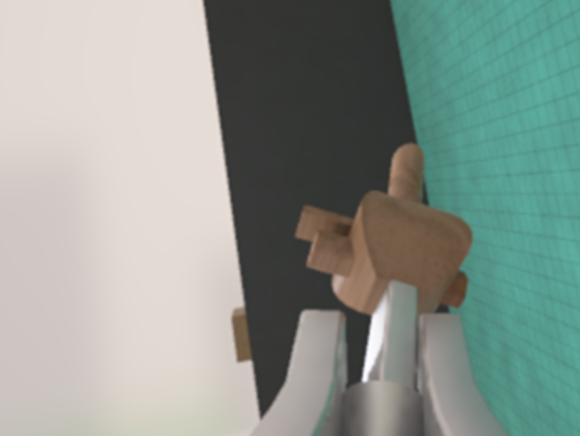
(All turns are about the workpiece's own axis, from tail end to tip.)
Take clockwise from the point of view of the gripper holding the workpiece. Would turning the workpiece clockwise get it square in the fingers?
No

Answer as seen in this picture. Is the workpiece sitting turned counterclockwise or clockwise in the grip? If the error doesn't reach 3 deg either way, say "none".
Clockwise
